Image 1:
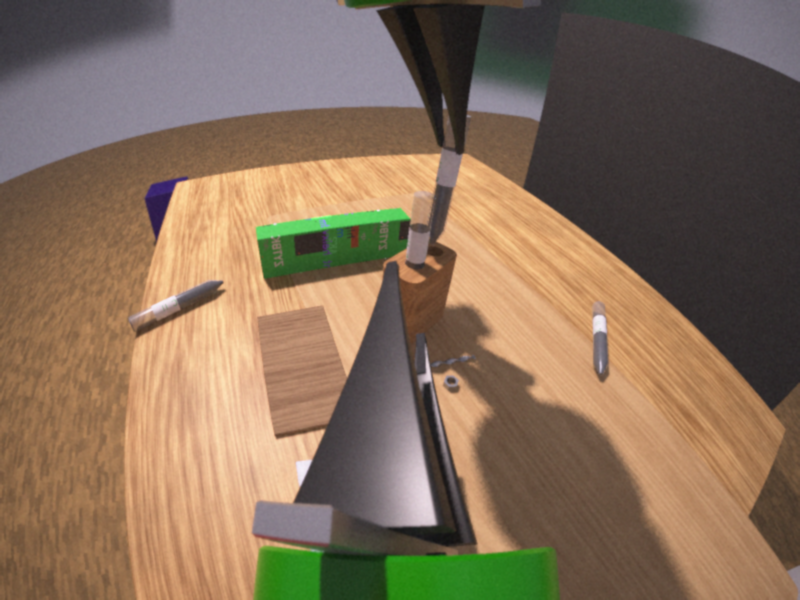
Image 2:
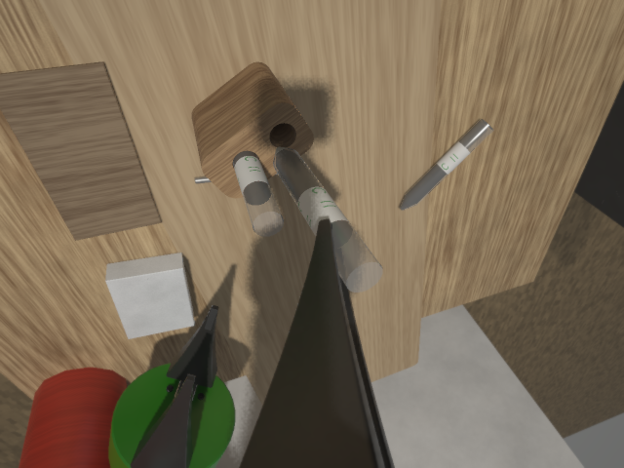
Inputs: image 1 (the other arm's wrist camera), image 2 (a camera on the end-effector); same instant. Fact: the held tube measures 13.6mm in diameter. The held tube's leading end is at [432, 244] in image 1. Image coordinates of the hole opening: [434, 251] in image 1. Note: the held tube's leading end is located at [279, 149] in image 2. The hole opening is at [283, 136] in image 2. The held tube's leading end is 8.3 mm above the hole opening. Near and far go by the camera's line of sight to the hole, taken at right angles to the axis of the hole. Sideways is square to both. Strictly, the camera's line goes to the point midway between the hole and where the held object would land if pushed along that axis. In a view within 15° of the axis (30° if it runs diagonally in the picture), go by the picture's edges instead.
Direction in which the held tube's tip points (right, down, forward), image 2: [-0.38, -0.60, 0.71]

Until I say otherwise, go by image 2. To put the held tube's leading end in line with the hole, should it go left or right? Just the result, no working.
Right

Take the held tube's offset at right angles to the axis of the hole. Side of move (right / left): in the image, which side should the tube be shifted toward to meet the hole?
Right
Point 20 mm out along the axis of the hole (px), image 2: [293, 155]
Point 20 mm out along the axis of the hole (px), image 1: [438, 228]
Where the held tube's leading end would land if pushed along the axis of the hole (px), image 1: [430, 253]
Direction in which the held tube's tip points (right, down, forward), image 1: [-0.15, 0.78, 0.61]
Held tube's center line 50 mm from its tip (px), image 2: [315, 204]
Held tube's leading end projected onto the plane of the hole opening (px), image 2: [275, 142]

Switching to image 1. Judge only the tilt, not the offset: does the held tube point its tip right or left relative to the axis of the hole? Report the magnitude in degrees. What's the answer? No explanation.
Left, 3°

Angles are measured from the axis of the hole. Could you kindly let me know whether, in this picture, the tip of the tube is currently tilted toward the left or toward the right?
The tip is tilted toward the left.
